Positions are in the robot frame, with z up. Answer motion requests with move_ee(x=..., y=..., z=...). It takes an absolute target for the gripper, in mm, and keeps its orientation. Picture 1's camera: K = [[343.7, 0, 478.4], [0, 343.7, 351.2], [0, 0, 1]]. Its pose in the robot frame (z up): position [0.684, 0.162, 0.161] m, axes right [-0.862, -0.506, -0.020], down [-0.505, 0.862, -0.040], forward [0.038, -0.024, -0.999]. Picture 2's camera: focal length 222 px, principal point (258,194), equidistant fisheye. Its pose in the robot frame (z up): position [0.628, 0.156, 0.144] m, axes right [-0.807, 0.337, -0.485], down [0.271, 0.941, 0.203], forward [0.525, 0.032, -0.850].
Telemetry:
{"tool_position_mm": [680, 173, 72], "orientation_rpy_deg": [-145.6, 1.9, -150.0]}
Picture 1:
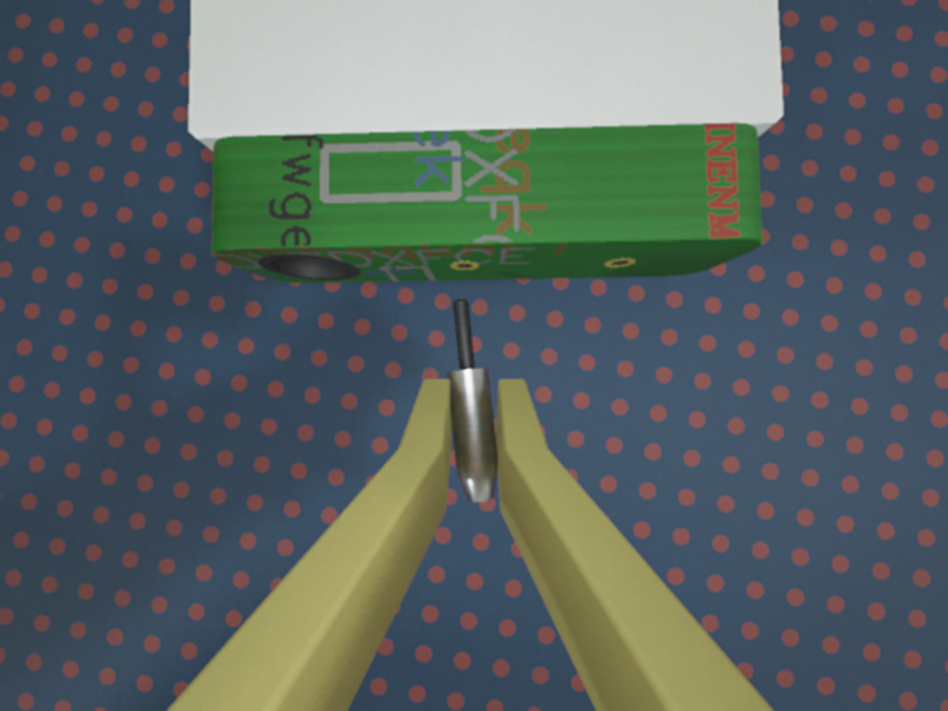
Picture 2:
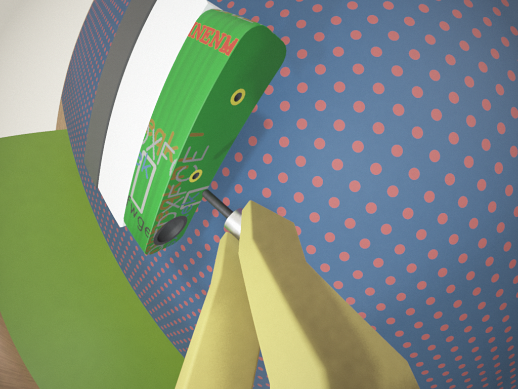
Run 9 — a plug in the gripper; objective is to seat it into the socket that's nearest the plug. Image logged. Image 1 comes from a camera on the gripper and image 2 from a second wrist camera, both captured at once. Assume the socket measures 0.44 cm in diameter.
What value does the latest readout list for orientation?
[-145.6, 1.9, -150.0]
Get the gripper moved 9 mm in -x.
move_ee(x=671, y=173, z=72)
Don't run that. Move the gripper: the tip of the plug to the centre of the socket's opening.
move_ee(x=684, y=164, z=70)
